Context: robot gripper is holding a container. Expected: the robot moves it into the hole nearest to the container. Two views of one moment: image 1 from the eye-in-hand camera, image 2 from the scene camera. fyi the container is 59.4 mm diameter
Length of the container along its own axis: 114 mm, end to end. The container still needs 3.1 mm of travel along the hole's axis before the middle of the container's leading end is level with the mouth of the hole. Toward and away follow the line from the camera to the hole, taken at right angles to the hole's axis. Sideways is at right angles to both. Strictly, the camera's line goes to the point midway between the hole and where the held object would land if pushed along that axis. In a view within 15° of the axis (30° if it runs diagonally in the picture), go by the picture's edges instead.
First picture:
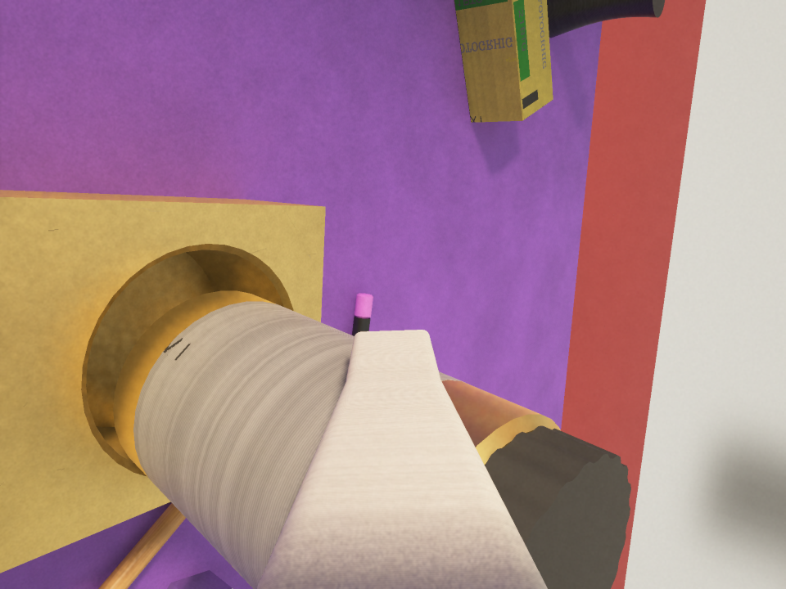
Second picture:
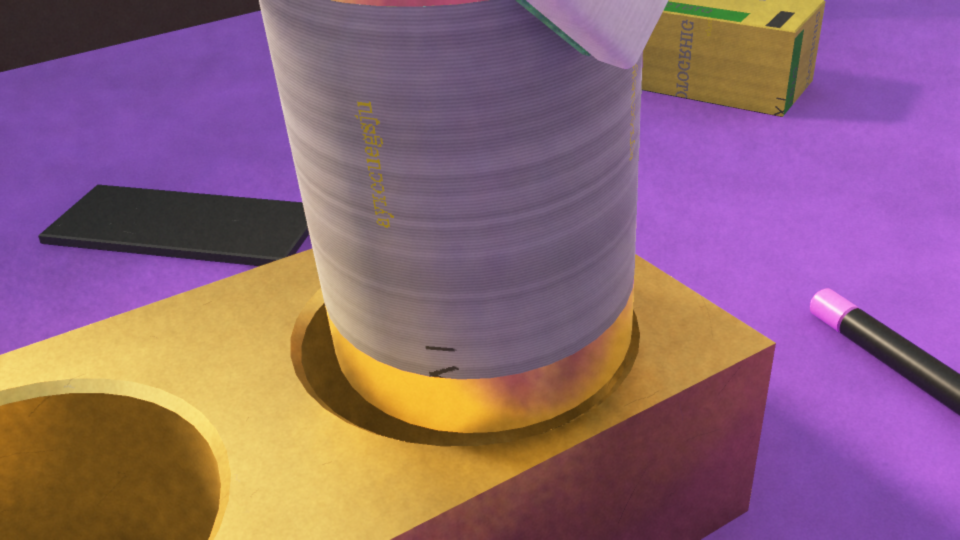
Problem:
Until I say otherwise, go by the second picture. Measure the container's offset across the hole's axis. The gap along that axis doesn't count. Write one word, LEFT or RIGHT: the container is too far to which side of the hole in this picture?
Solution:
RIGHT
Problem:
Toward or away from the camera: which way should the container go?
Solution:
Away from the camera
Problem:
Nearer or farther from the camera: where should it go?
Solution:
farther
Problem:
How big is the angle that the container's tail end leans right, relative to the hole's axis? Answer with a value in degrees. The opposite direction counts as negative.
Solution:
-2
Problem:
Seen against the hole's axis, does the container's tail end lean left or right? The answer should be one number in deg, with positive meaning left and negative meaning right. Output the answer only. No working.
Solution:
2
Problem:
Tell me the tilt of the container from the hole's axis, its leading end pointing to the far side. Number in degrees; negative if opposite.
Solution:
6
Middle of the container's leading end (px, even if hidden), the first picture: (213, 384)
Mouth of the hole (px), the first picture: (206, 361)
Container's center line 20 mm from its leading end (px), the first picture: (249, 408)
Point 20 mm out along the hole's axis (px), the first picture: (247, 378)
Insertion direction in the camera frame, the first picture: [-0.78, -0.16, 0.61]
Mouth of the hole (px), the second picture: (464, 327)
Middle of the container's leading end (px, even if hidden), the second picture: (483, 329)
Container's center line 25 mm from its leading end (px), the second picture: (474, 228)
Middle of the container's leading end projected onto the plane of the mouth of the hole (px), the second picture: (483, 341)
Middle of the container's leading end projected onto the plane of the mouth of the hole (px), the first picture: (207, 381)
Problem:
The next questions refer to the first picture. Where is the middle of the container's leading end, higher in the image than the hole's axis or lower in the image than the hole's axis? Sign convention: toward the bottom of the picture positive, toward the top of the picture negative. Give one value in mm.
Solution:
5.3
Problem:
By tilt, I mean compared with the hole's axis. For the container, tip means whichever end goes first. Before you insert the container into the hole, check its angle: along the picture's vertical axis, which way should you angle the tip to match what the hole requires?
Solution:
Down
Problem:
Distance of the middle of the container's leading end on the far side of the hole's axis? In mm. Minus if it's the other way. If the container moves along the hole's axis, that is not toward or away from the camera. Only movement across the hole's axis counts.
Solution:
3.6
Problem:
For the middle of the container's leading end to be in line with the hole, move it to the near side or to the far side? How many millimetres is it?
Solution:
3.6 mm to the near side
